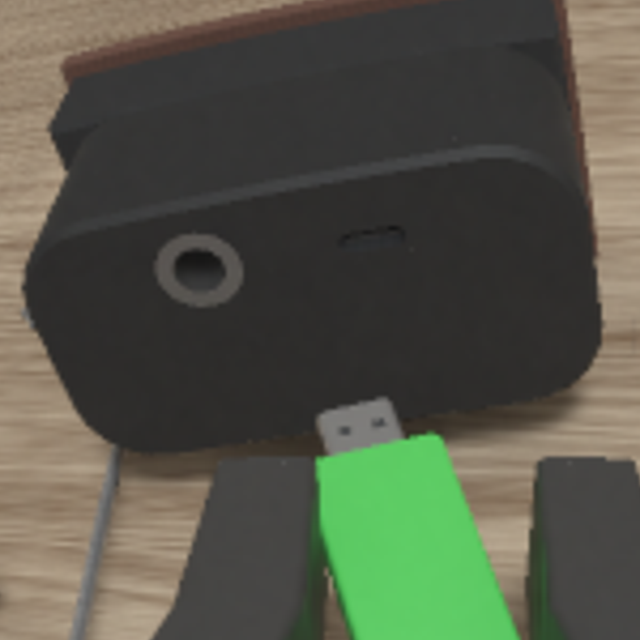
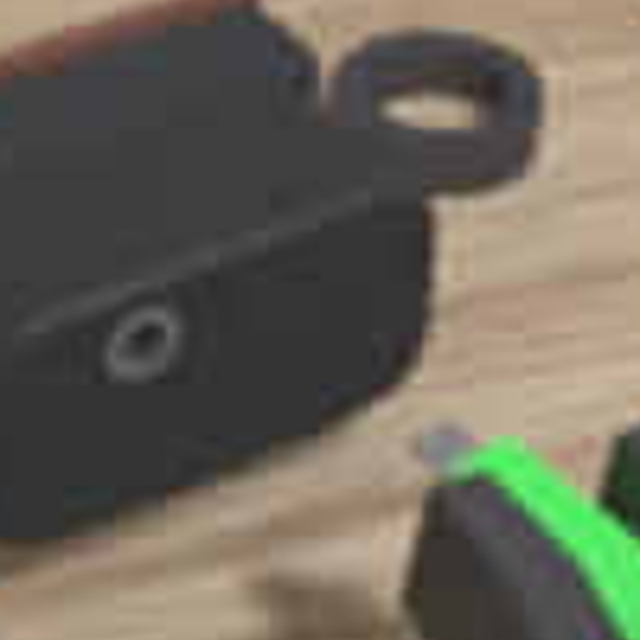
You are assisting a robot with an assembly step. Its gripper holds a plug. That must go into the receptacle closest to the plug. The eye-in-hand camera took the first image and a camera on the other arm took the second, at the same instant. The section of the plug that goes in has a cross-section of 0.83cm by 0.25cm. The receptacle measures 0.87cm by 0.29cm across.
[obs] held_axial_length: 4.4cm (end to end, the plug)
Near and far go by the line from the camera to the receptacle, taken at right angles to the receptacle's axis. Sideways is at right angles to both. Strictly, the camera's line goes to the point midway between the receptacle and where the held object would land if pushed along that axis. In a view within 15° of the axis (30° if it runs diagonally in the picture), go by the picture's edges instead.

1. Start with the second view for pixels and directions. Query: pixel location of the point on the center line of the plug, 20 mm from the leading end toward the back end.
(548, 535)
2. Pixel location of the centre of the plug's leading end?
(428, 432)
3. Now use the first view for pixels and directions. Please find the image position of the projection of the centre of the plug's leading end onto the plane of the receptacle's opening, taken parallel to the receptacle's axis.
(366, 237)
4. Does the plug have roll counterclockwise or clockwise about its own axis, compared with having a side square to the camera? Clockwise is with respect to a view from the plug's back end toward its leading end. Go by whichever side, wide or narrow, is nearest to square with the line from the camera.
Clockwise
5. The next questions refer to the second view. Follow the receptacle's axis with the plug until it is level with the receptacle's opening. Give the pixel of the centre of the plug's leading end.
(280, 287)
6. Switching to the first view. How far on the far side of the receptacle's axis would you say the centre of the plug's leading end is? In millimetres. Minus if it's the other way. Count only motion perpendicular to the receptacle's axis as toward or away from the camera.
-0.2
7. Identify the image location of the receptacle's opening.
(372, 239)
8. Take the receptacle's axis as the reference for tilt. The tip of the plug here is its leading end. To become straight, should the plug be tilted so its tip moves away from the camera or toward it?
It should be tilted so its tip moves away from the camera.
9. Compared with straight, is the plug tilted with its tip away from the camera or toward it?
It's tilted with its tip toward the camera.
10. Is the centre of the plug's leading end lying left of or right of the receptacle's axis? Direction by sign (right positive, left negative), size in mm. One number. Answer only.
-0.8
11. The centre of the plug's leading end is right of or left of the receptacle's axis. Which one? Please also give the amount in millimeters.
0.8 mm left
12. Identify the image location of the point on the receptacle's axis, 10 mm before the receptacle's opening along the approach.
(369, 283)
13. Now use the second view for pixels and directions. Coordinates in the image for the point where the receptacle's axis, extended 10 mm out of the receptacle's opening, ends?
(325, 327)
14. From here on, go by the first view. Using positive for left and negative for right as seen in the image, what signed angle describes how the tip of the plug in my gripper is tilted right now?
18°
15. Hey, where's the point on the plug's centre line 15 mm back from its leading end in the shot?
(392, 523)
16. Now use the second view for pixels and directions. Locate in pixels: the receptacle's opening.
(285, 287)
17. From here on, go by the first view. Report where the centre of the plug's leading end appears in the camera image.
(353, 410)
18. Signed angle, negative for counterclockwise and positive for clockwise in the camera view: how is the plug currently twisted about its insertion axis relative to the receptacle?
11°
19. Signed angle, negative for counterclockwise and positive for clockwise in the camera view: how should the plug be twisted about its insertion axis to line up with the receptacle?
-11°
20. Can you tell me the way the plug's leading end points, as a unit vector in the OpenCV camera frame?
[-0.29, -0.83, 0.47]
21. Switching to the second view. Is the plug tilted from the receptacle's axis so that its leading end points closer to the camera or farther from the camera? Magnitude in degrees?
20° closer
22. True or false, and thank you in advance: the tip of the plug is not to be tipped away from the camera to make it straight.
False
